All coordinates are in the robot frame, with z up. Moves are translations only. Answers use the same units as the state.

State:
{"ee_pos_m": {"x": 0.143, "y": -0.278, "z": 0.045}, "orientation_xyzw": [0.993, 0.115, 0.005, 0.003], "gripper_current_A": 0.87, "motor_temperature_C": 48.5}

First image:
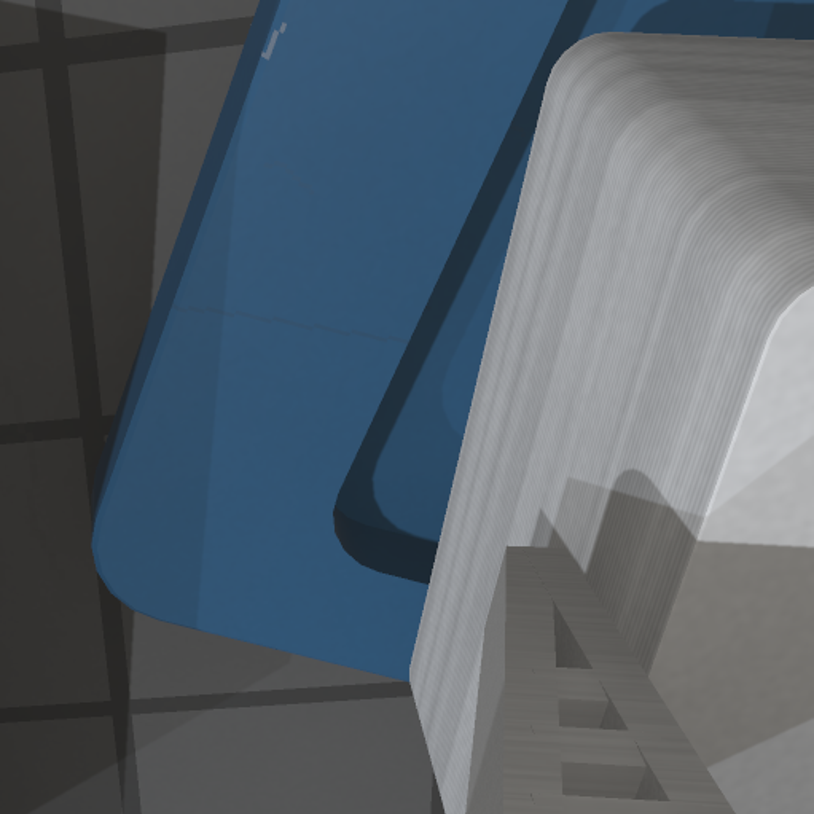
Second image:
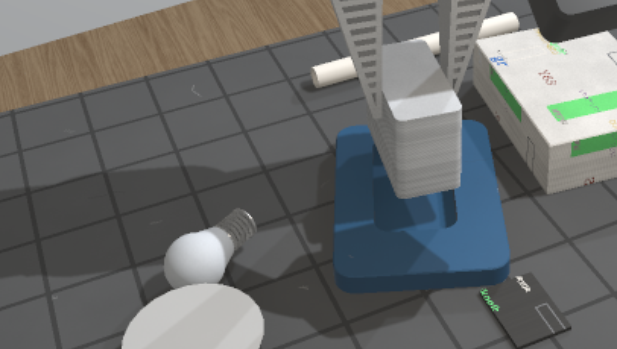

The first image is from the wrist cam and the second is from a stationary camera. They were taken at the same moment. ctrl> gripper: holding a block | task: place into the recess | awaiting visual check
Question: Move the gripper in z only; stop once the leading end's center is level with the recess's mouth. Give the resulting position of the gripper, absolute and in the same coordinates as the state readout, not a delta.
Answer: {"x": 0.143, "y": -0.278, "z": 0.035}
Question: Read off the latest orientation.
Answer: [0.993, 0.115, 0.005, 0.003]
